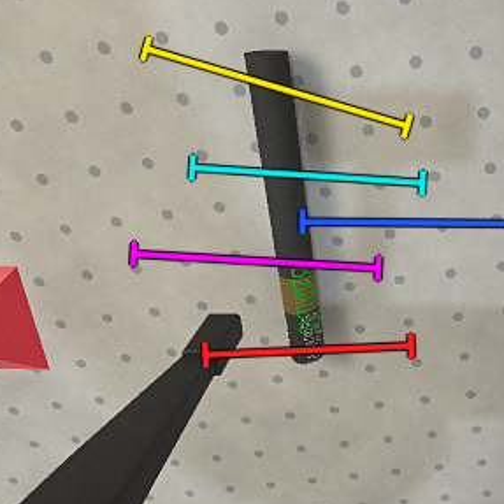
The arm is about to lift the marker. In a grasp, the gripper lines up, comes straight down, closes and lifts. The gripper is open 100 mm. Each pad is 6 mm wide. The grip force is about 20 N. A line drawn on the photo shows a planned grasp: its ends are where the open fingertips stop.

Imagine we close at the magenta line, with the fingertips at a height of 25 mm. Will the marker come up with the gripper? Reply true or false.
false
